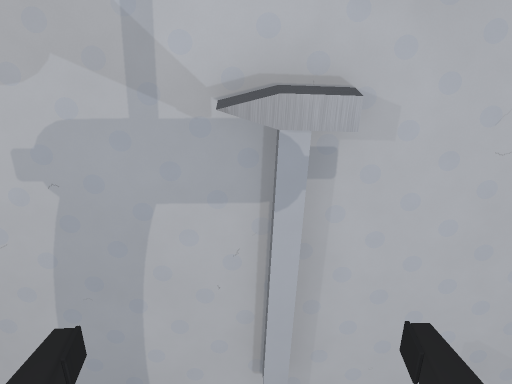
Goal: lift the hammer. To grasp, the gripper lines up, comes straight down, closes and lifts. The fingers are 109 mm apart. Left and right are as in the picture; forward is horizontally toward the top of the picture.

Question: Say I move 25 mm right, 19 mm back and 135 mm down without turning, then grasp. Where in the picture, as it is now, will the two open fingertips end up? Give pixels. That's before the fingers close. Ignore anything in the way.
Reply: (198, 206) and (371, 204)

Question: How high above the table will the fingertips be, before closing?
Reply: 9 mm

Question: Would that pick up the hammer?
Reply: Yes
